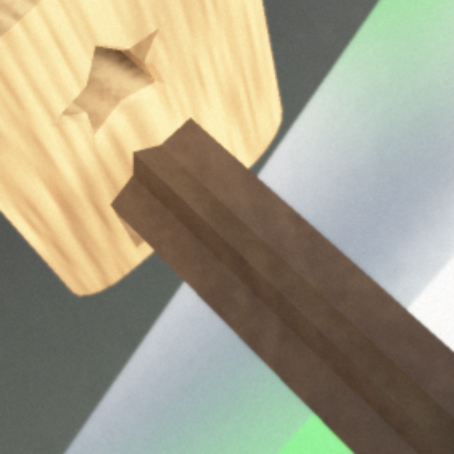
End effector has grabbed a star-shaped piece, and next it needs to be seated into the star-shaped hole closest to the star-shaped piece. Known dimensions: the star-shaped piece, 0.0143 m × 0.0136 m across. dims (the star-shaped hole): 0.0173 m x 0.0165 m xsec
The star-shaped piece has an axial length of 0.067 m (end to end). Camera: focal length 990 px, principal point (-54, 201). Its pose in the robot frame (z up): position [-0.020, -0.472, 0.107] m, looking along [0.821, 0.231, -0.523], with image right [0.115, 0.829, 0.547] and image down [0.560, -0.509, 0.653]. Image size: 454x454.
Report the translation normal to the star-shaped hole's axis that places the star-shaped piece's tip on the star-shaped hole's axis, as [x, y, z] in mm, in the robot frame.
[-3.8, 2.2, 0.0]

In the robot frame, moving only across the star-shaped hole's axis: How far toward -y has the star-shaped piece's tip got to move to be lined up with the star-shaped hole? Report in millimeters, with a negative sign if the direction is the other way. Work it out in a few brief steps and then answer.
Move toward the bottom of the picture ≈ -3.8 mm, along [0.47, -0.88, 0.00]
Move away from the viewer ≈ -2.3 mm, along [0.88, 0.47, 0.00]
y: -3.8 × -0.88 + -2.3 × 0.47 = 2.3 mm
So: -2.3

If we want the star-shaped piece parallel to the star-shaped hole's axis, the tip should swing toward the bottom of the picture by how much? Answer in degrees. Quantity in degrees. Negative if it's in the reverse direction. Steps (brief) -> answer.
Tip at (156, 166)
30 mm back along its center line: (342, 343)
If it were straight, that would be at (341, 344)
The difference has a component of 2.0 px toward the top of the picture
At about 9.52 px/mm, that's 2.0 / 9.52 = 0.2 mm
Its tail end leans asin(0.2 / 30) = 0° that way
So: 0

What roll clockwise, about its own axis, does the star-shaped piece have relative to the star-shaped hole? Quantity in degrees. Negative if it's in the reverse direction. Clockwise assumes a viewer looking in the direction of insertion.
-14

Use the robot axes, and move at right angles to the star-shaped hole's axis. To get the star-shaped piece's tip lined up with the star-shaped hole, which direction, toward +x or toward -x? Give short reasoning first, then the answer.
Move toward the bottom of the picture ≈ -3.8 mm, along [0.47, -0.88, 0.00]
Move away from the viewer ≈ -2.3 mm, along [0.88, 0.47, 0.00]
x: -3.8 × 0.47 + -2.3 × 0.88 = -3.8 mm
So: -x

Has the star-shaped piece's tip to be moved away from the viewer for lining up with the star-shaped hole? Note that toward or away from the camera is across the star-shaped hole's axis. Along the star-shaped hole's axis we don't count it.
no

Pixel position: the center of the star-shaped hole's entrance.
(116, 85)

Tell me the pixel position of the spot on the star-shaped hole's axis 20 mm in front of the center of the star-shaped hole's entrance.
(227, 188)

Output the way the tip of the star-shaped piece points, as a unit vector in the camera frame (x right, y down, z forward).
[-0.55, -0.65, 0.52]

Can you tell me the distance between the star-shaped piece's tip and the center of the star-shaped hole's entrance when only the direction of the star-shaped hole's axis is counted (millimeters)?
10.6

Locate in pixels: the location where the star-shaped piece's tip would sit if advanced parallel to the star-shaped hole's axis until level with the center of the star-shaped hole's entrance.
(101, 113)

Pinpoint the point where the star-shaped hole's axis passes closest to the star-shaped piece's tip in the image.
(172, 138)
